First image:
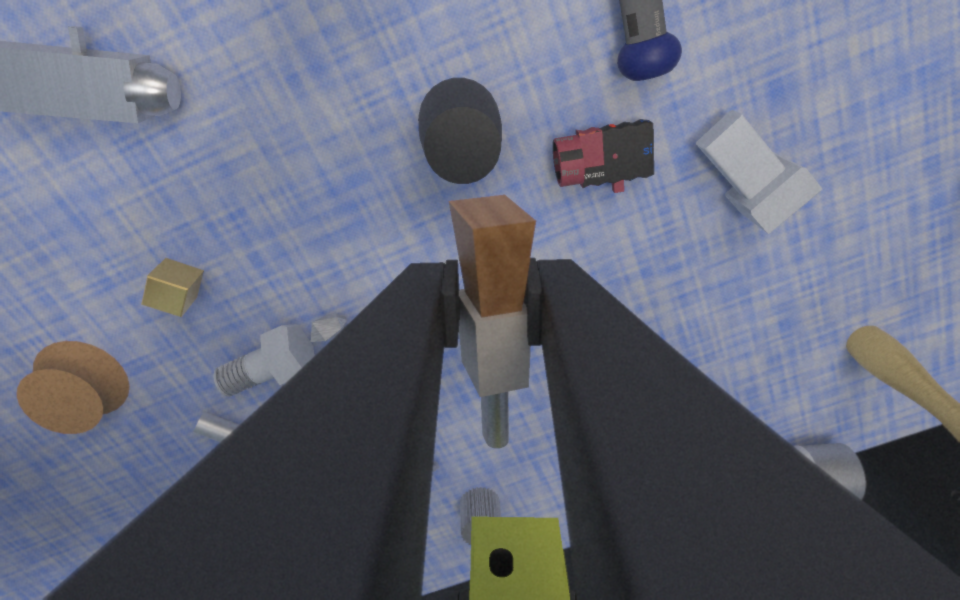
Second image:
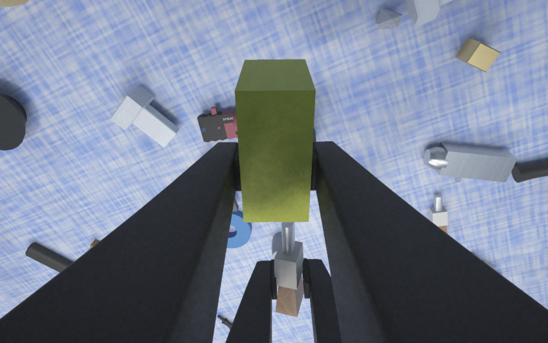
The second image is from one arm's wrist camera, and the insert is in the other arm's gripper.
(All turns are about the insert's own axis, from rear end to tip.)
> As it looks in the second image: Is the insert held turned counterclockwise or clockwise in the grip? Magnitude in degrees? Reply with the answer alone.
17 deg clockwise
